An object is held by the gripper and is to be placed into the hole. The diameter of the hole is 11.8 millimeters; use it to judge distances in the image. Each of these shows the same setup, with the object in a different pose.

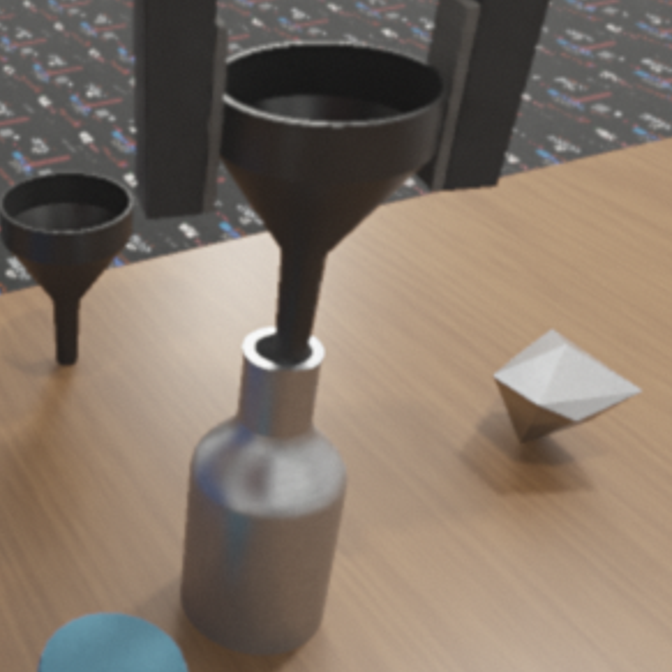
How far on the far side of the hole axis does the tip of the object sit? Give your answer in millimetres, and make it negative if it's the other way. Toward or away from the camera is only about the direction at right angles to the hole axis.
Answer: -1.0
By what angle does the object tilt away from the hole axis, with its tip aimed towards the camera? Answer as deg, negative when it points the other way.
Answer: 0
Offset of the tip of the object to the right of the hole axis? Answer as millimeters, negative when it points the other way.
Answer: +1.4

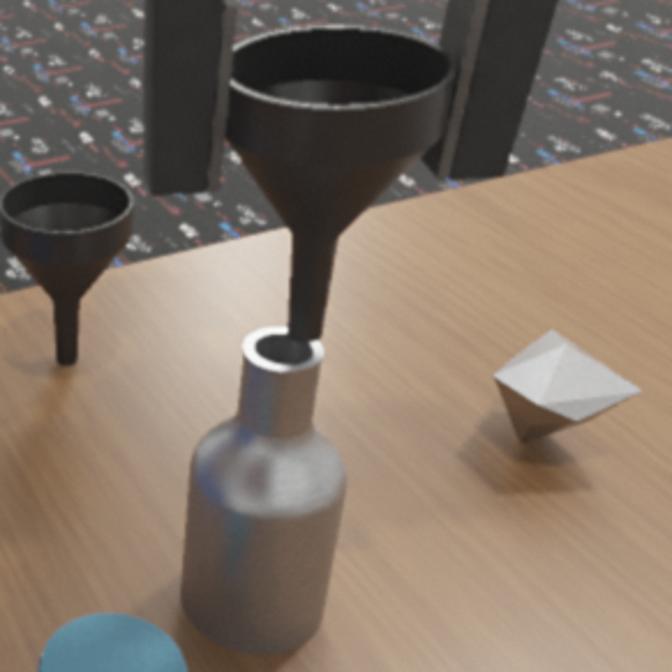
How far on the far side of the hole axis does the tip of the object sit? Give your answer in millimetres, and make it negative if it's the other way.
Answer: +3.0
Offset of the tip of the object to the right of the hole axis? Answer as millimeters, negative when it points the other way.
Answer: +3.6

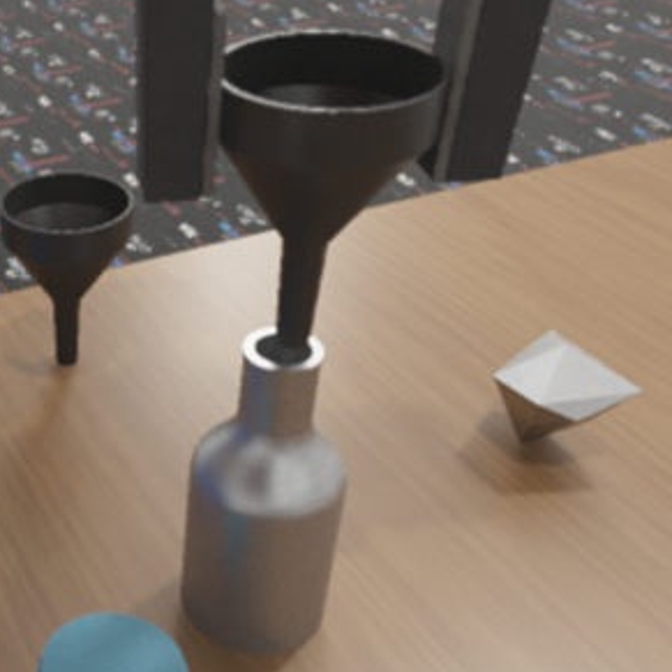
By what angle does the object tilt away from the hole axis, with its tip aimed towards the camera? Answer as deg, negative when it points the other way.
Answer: 0
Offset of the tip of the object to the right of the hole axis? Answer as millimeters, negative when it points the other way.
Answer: +1.5

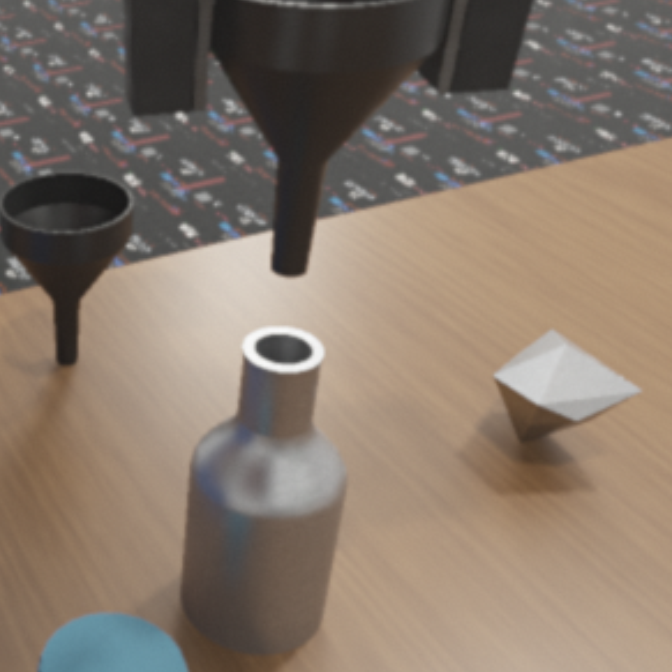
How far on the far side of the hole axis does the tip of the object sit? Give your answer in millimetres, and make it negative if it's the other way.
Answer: -1.1
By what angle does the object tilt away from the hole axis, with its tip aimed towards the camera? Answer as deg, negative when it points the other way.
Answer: 0
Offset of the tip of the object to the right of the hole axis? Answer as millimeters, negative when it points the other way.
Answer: -0.8

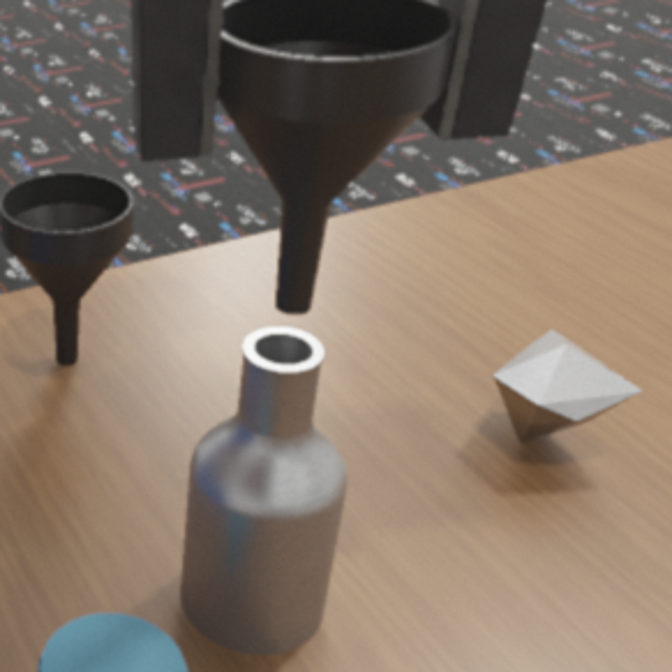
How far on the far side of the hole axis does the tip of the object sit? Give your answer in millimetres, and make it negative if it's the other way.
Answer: -1.2
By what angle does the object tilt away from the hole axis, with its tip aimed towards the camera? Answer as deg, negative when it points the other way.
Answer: 0
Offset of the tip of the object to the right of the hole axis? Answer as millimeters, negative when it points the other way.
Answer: +0.8
